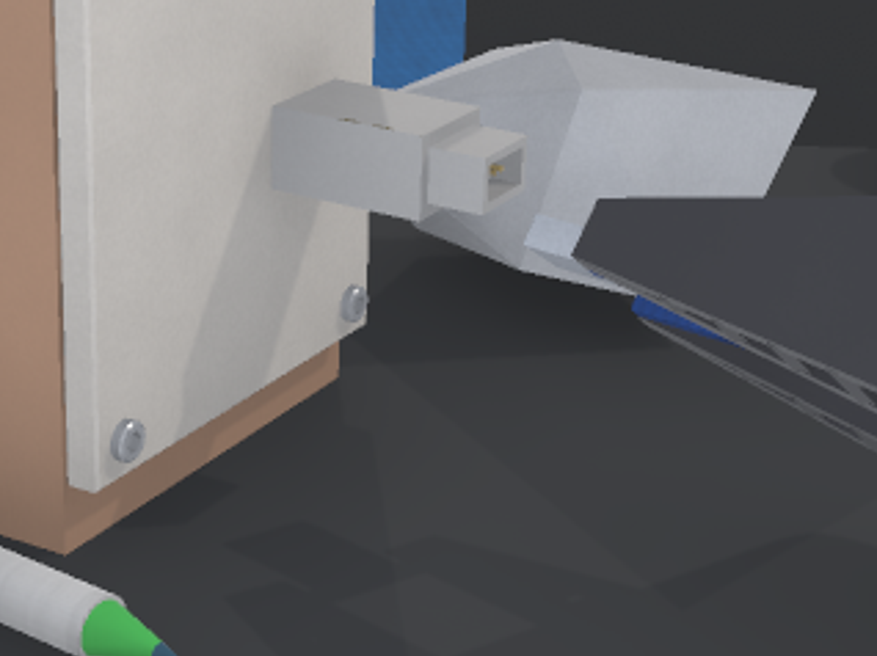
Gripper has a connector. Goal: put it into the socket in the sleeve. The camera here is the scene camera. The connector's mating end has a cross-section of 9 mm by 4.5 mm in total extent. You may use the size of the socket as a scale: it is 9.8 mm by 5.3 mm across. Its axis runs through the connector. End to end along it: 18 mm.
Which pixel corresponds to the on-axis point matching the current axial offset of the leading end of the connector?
x=562, y=186
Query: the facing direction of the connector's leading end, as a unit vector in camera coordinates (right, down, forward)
[-0.78, -0.24, 0.58]
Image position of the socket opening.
x=505, y=174
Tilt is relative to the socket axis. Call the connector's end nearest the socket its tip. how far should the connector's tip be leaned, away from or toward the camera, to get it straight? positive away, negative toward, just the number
-12°
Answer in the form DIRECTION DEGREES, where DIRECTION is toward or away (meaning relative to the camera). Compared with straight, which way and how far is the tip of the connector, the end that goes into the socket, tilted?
away 12
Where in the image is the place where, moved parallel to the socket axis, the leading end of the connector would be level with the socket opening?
x=487, y=227
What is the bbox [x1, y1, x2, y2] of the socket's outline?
[487, 146, 522, 203]
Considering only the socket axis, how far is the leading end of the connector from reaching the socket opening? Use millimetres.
8 mm
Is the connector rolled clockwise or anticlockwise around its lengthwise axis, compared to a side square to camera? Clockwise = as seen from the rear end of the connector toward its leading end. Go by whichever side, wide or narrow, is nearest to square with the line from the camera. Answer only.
Clockwise
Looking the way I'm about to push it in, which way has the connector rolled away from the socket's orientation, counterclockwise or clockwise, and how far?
Clockwise, 34°.
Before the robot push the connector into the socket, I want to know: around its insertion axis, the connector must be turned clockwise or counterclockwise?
Counterclockwise
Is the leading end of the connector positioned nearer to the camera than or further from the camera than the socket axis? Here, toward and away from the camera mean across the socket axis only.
Nearer
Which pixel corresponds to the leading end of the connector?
x=545, y=240
